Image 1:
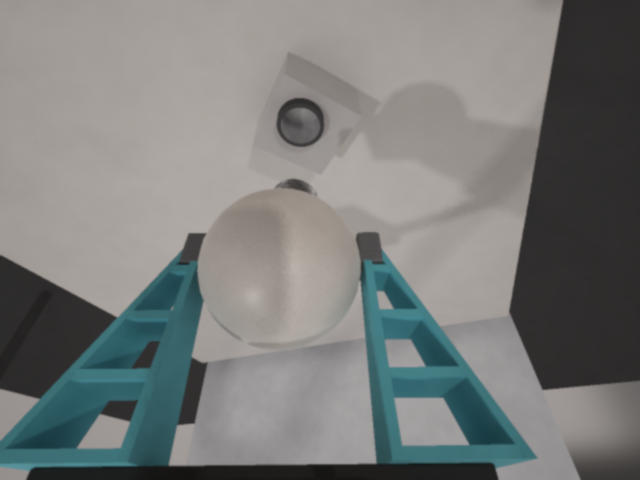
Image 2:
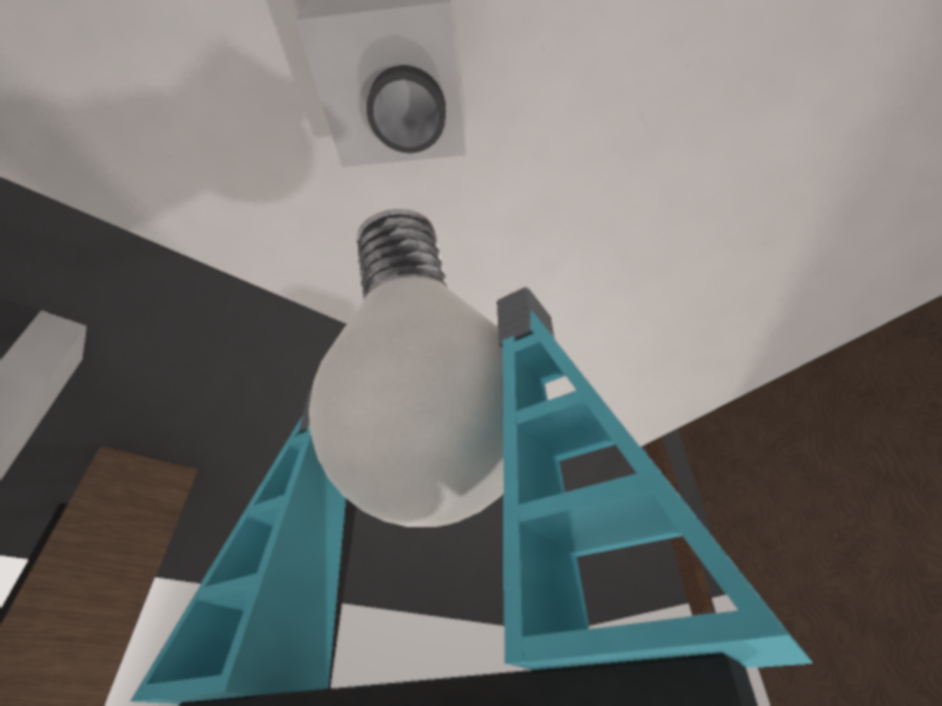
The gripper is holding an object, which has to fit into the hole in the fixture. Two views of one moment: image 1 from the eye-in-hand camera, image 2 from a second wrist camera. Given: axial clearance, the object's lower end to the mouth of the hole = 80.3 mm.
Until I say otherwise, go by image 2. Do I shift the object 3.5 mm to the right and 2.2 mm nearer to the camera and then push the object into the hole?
Not yet. That move goes the wrong way. Tilt the object's back end 14° to the left and 11° nearer to the camera, pivoting on its leading end. Move the object 3.5 mm to the left and 2.2 mm nearer to the camera. Then push it straight in.
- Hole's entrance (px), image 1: (300, 126)
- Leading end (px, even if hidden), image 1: (294, 200)
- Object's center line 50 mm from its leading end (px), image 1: (284, 252)
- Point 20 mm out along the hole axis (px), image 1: (299, 142)
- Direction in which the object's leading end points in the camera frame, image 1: [0.01, -0.53, 0.85]
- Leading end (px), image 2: (395, 235)
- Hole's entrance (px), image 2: (406, 115)
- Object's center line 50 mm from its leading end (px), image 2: (419, 375)
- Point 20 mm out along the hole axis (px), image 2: (402, 137)
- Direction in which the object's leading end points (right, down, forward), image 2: [-0.20, -0.88, 0.42]
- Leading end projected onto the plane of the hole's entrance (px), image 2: (413, 122)
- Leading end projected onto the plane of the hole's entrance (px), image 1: (299, 121)
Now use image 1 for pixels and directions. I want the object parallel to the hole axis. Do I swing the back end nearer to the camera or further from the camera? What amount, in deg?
Further, 18°
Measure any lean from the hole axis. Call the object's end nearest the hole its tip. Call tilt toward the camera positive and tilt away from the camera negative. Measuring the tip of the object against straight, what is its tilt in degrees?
-18°
